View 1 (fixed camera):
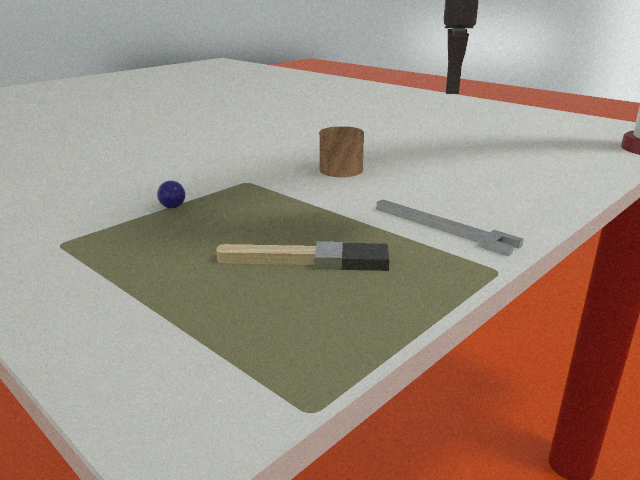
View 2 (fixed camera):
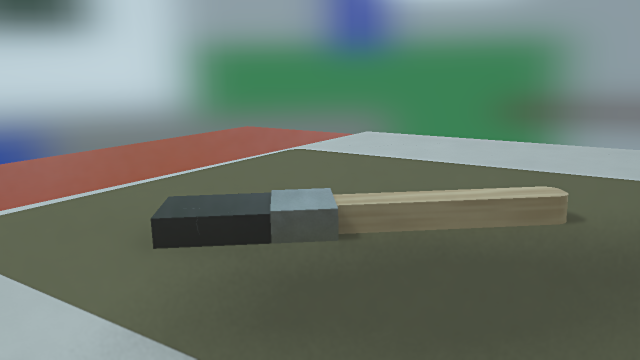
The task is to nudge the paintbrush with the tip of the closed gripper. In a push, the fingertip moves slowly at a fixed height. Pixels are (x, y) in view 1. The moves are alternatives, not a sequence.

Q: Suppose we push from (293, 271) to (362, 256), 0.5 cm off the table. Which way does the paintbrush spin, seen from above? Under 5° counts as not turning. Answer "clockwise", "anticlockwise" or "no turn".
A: anticlockwise

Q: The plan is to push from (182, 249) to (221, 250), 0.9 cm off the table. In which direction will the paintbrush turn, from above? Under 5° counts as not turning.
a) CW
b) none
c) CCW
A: b

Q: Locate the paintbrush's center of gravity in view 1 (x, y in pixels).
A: (314, 255)
